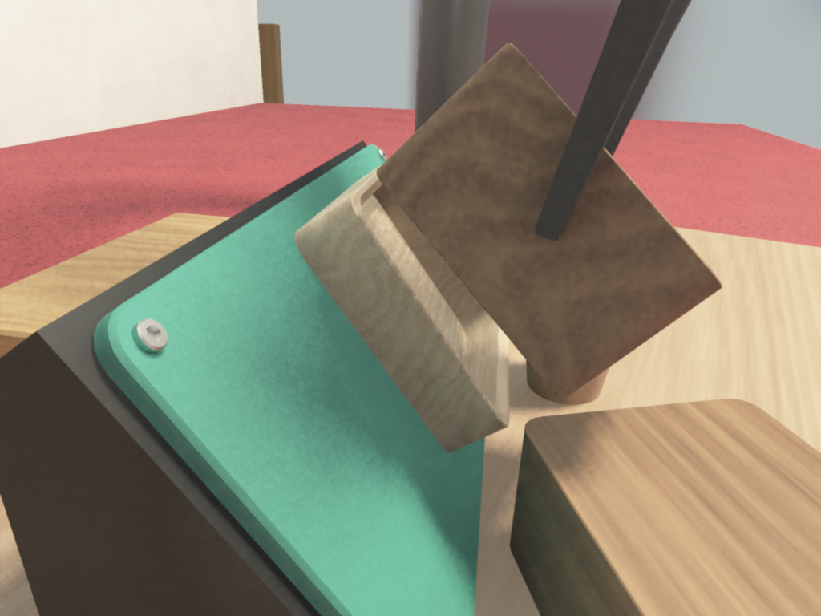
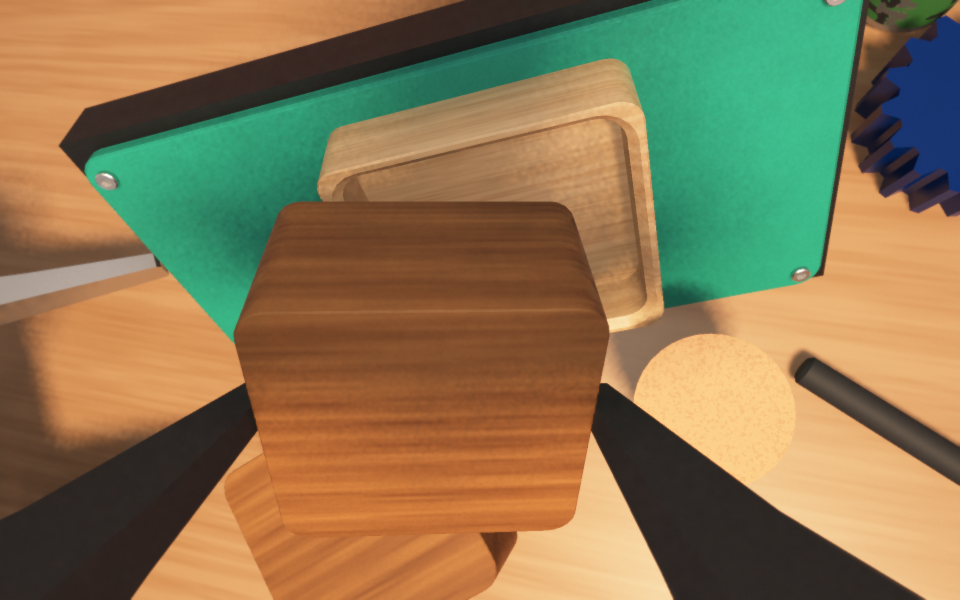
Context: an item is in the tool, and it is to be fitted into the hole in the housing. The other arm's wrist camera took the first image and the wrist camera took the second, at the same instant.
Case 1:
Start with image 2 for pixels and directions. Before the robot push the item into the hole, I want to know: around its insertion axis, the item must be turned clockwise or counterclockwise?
Counterclockwise

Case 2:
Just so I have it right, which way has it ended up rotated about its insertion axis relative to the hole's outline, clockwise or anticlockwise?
Clockwise

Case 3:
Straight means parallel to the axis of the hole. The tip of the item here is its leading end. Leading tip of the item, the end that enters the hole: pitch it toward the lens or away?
Toward the lens

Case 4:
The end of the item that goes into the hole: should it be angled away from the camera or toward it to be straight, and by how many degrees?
Toward the camera, 10°

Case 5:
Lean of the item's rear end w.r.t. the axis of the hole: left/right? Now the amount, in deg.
Right, 2 degrees

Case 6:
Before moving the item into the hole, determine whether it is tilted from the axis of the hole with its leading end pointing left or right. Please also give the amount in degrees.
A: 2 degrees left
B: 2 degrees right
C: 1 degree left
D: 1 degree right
A

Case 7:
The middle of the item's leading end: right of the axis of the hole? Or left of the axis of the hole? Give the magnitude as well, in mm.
Left, 17 mm

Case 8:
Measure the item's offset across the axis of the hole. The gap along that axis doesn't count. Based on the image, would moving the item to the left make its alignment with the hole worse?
Yes

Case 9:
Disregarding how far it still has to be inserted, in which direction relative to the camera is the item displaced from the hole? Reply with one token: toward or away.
away
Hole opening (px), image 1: [448, 273]
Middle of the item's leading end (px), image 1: [487, 273]
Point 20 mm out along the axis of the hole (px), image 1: [513, 235]
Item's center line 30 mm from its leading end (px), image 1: [592, 186]
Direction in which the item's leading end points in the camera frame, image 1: [-0.72, 0.62, 0.30]
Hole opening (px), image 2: [508, 259]
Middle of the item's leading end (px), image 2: [429, 319]
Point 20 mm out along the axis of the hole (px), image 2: [512, 328]
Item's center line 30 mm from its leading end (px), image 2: [428, 423]
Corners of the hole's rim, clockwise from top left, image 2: [332, 188], [625, 118], [650, 317], [426, 357]
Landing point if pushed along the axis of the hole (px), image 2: [431, 276]
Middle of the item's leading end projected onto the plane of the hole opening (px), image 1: [441, 299]
